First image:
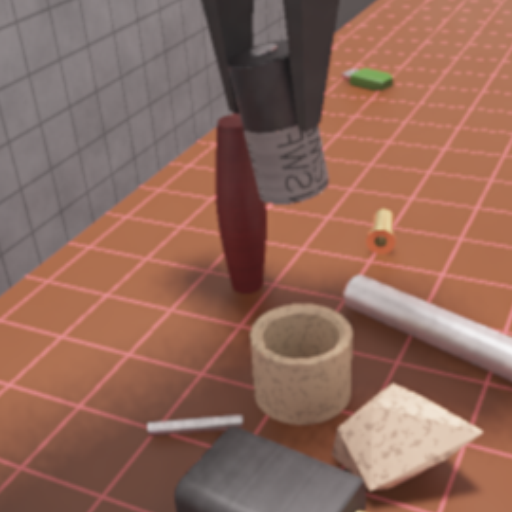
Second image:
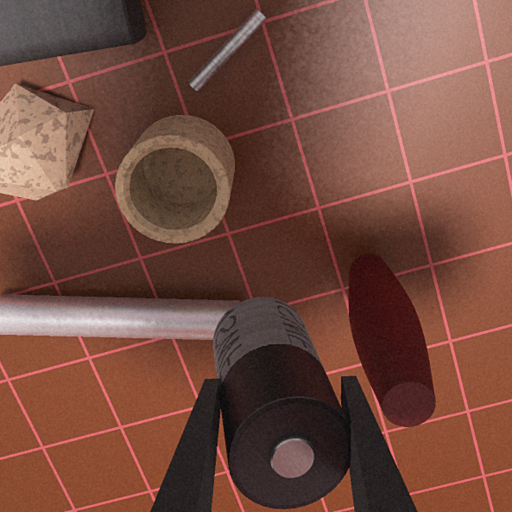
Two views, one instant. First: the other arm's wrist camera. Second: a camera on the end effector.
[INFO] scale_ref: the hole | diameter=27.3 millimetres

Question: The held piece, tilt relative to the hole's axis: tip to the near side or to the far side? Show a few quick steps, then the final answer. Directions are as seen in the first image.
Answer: If it were straight, the held piece would be seen about 64° from end-on
It's seen about 66° from end-on
Its rear end leans 66 - 64 = 2° to the far side, so its tip points to the near side
=> near side
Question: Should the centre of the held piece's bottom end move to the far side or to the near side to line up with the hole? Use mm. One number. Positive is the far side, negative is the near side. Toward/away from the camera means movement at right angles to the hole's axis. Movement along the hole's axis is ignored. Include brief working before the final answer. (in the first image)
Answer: The first image: tip at (294, 189), hole at (300, 331)
The second image: tip at (259, 340), hole at (172, 191)
Let g be the gap along the axis, d the offset away from the first image's camera, and s the offset to the right in the first image
s ≈ -0.5 mm
In the first image it looks 52.7 mm out along the axis: 0.81 g + 0.59 d = 52.7
In the second image it looks 38.1 mm across the axis (right is positive): 0.91 d - 0.42 s = 38.1
Solving: g = 34.7 mm, d = 41.6 mm
=> -41.6
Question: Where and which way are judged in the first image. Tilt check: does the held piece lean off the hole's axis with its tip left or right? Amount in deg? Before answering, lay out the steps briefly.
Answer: Tip at (294, 189)
50 mm back along its center line: (264, 52)
If it were straight, that would be at (290, 49)
The difference has a component of 26.1 px left
At about 3.03 px/mm, that's 26.1 / 3.03 = 8.6 mm
Its rear end leans asin(8.6 / 50) = 10° that way, so its tip points right
=> right, 10°
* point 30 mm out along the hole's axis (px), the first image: (298, 258)
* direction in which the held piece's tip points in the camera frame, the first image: [0.24, 0.80, 0.55]
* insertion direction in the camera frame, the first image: [0.07, 0.80, 0.60]
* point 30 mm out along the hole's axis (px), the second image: (156, 229)
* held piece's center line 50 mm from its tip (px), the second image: (292, 455)
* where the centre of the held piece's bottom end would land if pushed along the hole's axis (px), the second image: (262, 281)
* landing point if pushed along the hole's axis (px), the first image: (297, 269)
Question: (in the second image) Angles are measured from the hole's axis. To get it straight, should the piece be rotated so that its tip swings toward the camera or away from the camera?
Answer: Toward the camera
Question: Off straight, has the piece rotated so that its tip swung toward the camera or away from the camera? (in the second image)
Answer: Away from the camera
